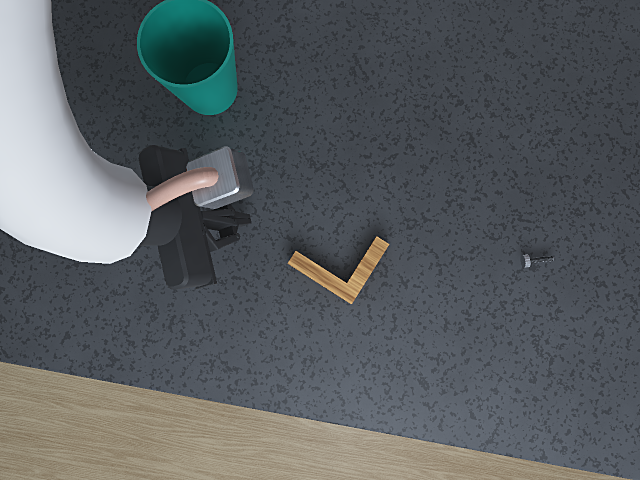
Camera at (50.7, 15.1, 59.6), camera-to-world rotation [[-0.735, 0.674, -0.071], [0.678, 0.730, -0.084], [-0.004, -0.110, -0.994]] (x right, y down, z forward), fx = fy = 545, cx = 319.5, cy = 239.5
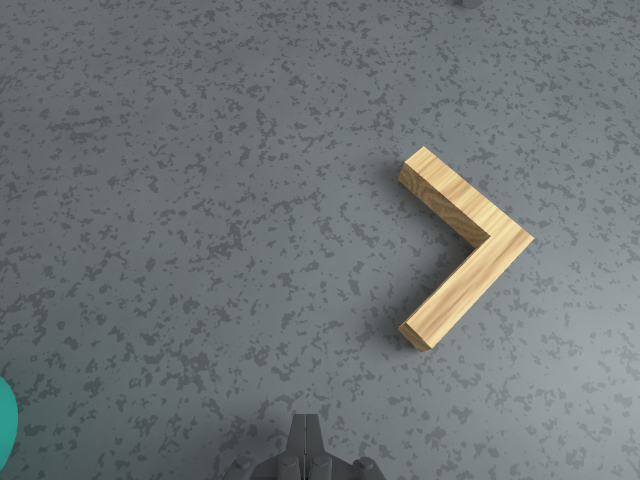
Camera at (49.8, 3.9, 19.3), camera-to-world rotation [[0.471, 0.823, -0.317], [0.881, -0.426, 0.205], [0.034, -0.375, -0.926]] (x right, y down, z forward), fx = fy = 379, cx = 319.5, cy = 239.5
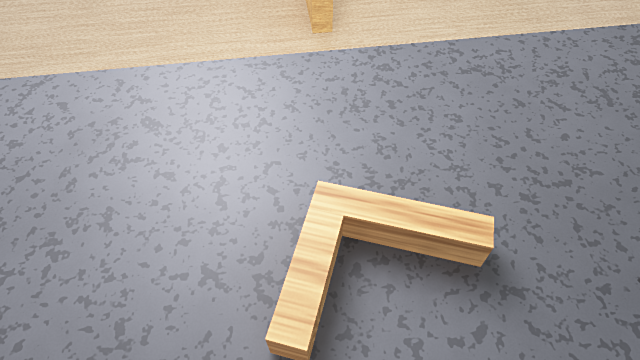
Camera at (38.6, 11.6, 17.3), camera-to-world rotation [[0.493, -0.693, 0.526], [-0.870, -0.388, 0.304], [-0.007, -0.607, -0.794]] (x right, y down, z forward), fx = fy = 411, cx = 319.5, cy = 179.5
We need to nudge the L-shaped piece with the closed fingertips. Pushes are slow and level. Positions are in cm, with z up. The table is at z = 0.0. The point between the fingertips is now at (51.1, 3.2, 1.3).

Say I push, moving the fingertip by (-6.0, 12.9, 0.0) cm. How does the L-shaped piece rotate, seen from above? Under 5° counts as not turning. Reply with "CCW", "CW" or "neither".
CW
